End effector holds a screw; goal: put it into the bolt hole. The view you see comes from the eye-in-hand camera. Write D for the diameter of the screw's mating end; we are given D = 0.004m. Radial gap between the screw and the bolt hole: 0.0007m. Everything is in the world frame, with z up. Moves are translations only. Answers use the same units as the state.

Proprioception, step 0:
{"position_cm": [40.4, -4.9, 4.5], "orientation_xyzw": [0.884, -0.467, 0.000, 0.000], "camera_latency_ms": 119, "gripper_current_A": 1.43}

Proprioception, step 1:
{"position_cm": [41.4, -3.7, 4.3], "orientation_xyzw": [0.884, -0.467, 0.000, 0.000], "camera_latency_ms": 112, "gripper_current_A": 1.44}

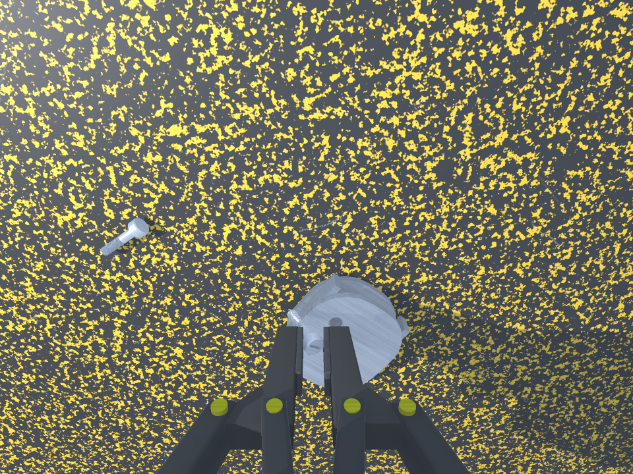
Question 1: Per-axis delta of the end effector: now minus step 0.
[1.0, 1.2, -0.2]

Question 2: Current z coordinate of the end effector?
4.3 cm

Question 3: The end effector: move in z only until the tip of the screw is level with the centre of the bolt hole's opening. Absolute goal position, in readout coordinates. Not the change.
[41.4, -3.7, 3.9]

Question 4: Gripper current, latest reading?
1.44 A
